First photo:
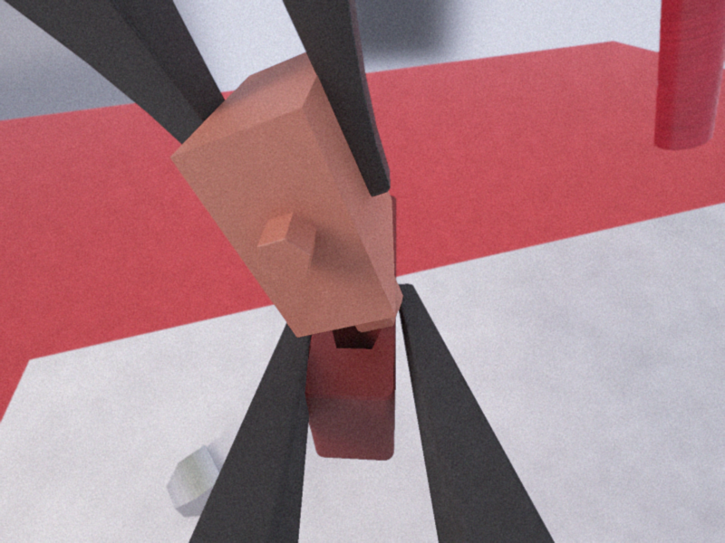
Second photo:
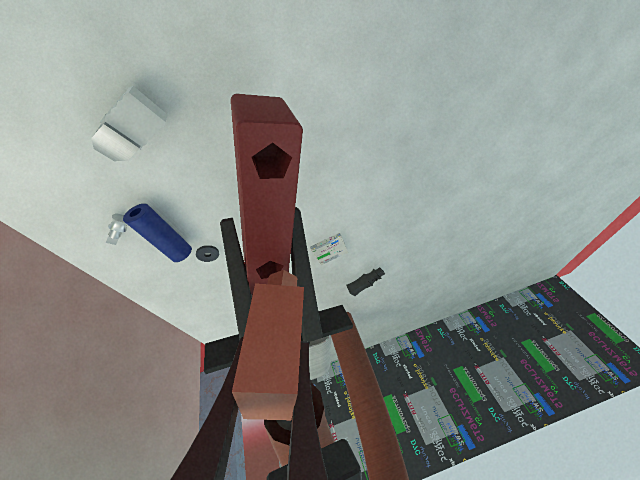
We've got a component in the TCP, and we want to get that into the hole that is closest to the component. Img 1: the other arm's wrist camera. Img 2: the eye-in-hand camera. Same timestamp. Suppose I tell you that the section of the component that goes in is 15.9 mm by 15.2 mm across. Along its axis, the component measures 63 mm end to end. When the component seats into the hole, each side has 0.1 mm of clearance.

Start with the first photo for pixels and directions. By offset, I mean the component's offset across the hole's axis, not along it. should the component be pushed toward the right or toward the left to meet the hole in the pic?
toward the left
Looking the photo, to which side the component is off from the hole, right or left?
Right
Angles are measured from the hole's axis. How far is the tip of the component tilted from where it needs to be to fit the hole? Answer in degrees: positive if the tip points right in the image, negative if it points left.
+18°
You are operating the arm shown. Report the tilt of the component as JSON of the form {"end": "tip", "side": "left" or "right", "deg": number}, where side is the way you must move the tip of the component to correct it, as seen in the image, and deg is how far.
{"end": "tip", "side": "left", "deg": 18}
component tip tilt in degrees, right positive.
18
